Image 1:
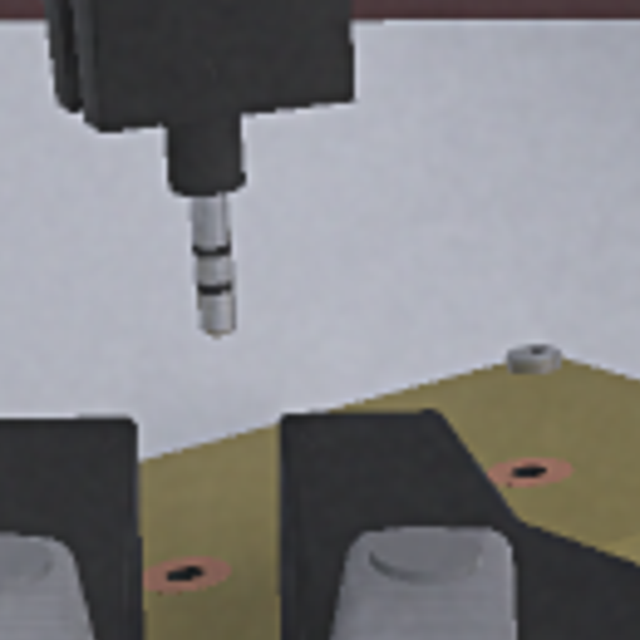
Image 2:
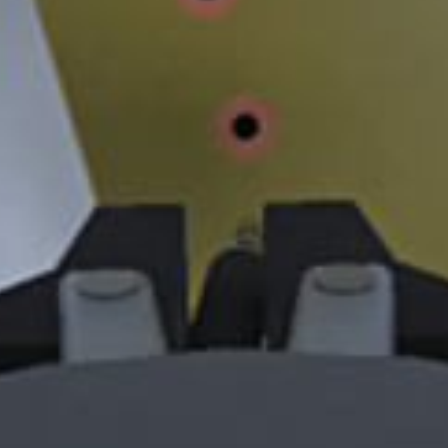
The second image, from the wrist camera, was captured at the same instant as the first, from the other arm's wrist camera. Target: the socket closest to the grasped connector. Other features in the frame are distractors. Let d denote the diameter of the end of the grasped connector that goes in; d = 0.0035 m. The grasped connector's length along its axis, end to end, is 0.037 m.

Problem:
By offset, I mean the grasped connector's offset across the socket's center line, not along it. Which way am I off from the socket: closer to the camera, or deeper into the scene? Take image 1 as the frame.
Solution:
Deeper into the scene.
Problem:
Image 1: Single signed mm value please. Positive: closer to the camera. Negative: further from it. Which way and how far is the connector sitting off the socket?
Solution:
-1.2
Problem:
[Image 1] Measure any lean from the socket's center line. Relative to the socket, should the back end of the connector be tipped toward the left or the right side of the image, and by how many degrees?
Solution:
Toward the left side, 2 degrees
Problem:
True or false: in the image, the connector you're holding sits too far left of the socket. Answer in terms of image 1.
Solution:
False
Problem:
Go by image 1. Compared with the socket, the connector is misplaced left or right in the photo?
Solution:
Right
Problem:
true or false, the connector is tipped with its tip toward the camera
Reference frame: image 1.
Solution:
false
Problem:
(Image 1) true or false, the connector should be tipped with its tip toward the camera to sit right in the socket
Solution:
true
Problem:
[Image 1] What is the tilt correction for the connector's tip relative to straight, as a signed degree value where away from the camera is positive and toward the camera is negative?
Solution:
-6°
